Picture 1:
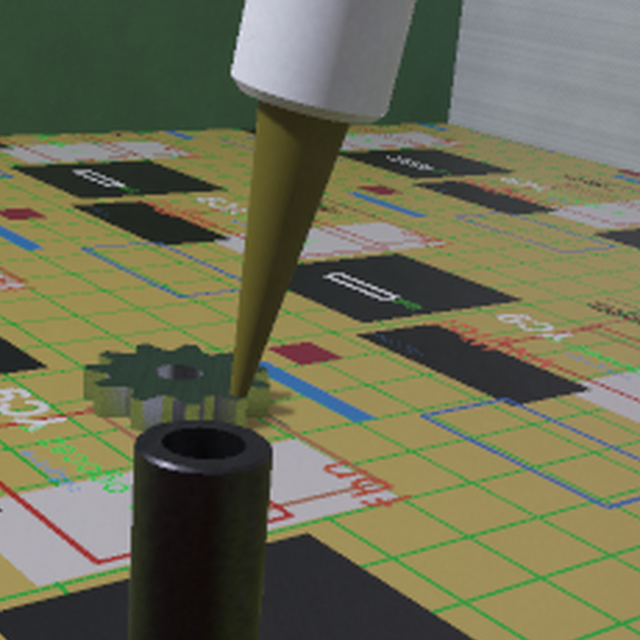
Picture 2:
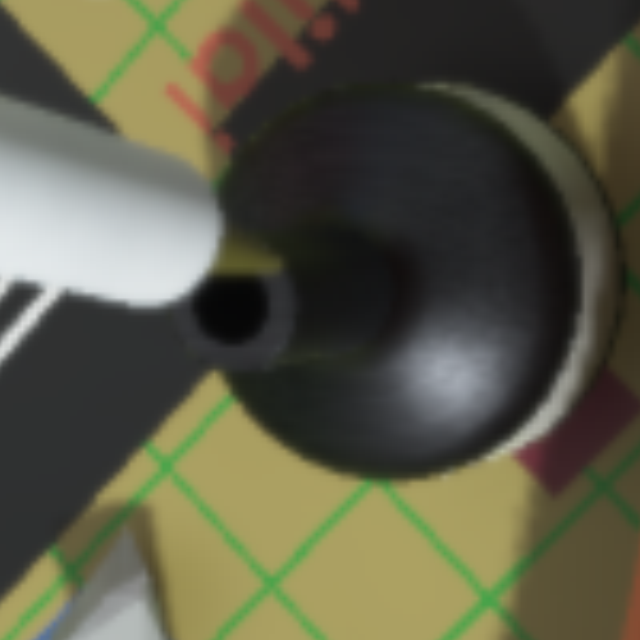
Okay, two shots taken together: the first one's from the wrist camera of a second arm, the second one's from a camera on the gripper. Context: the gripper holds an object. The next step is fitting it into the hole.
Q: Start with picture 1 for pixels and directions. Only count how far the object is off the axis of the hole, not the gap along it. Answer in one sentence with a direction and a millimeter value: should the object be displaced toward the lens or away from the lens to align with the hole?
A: It should be displaced 10 mm away from the lens.
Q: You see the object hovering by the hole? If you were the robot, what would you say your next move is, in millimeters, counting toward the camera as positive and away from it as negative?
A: -10 mm
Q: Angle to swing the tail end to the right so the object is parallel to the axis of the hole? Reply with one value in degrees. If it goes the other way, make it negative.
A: -9
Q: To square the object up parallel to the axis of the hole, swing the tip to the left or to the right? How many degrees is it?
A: Right, 9°
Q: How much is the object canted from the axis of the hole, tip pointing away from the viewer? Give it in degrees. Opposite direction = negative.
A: 1
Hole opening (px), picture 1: [204, 443]
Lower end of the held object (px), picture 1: [238, 394]
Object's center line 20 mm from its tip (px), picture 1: [283, 201]
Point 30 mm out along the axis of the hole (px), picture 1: [219, 169]
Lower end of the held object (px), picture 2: [275, 262]
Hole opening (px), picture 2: [230, 303]
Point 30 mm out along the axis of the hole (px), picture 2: [109, 321]
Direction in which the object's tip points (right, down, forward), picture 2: [0.49, 0.15, 0.86]
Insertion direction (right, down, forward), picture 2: [0.48, 0.00, 0.87]
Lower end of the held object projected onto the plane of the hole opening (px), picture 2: [310, 258]
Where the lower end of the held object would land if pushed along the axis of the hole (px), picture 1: [232, 482]
